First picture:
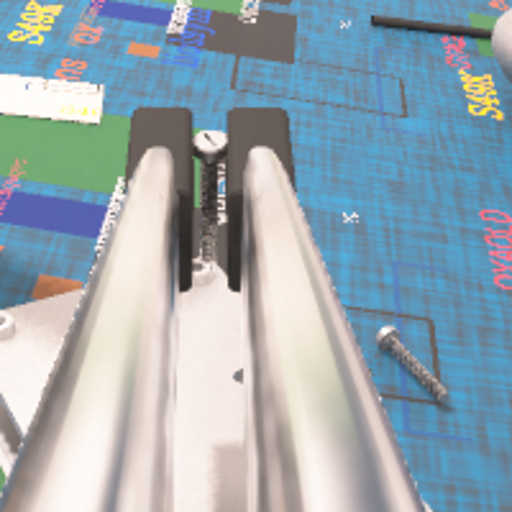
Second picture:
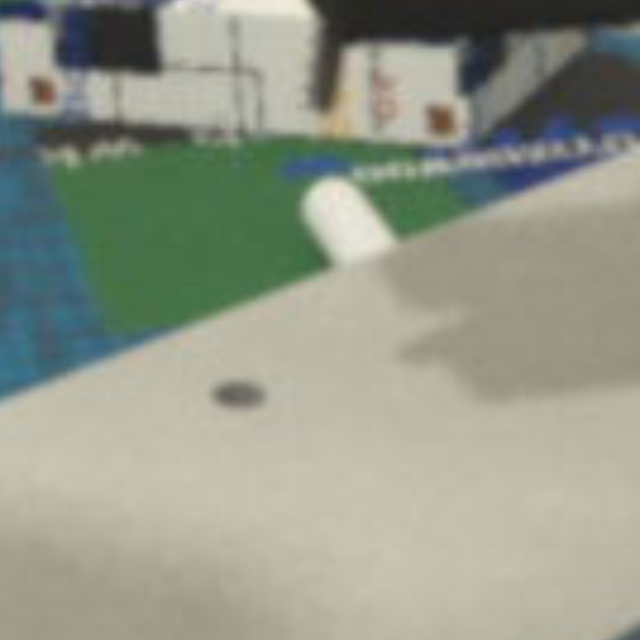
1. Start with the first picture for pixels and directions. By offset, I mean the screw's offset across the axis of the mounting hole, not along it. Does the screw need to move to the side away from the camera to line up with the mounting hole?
Yes
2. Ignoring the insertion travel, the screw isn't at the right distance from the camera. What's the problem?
It's too close to the camera.
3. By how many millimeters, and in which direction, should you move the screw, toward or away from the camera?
3.0 mm away from the camera
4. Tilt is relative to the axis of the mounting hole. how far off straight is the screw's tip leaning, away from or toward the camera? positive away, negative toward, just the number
+7.2°
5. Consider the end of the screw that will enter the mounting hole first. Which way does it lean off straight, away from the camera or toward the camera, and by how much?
Away from the camera, 7.2°
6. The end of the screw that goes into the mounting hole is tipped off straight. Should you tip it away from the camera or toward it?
toward
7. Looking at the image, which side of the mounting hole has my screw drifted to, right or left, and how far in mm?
Left, 6.7 mm
